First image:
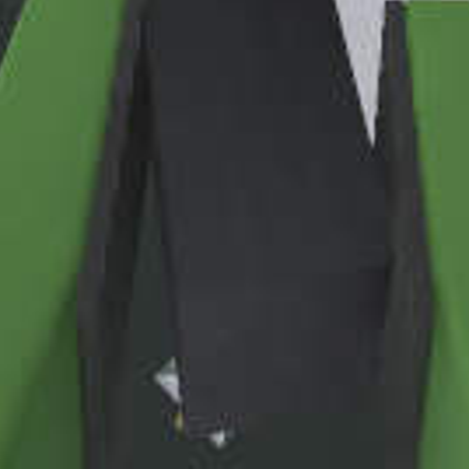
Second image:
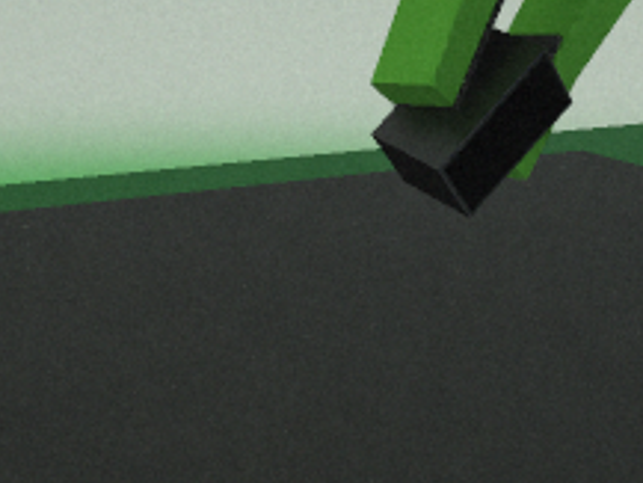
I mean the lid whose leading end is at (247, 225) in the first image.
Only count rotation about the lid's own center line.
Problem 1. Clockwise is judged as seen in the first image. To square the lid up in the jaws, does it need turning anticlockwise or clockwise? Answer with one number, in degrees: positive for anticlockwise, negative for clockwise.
-12
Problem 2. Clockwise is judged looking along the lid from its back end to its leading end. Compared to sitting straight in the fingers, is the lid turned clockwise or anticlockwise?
Anticlockwise
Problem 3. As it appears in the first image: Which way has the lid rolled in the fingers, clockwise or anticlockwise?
Anticlockwise
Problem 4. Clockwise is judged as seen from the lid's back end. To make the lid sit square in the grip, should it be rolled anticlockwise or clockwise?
Clockwise
